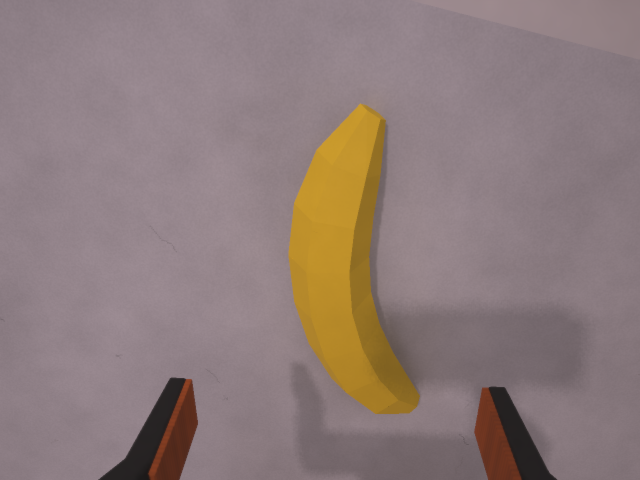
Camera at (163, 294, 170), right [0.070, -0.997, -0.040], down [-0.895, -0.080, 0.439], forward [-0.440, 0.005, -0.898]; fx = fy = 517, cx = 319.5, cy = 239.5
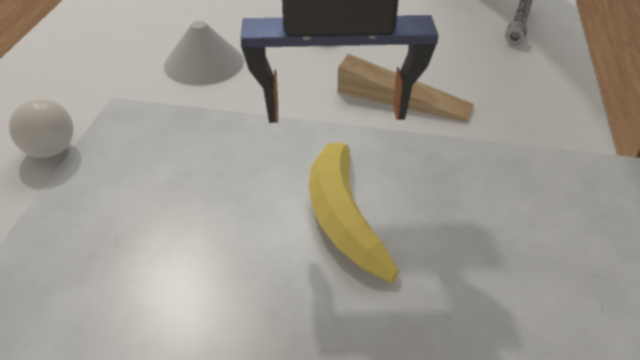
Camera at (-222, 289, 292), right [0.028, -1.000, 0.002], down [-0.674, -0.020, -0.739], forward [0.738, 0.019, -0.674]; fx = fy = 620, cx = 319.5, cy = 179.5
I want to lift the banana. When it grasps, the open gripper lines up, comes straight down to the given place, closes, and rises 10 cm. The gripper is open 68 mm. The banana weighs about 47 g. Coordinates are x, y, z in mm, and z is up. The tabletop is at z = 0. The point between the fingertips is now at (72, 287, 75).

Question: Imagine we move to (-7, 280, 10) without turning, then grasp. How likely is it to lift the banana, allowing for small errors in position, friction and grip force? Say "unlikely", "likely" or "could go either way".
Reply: unlikely

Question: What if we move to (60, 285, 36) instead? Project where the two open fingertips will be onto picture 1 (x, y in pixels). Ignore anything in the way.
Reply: (233, 344) and (447, 350)

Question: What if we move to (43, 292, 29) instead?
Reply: (218, 369) and (414, 375)

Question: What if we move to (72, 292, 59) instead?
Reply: (193, 357) and (446, 364)

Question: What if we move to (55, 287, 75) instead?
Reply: (198, 452) and (463, 461)

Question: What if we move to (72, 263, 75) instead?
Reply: (295, 409) and (579, 417)
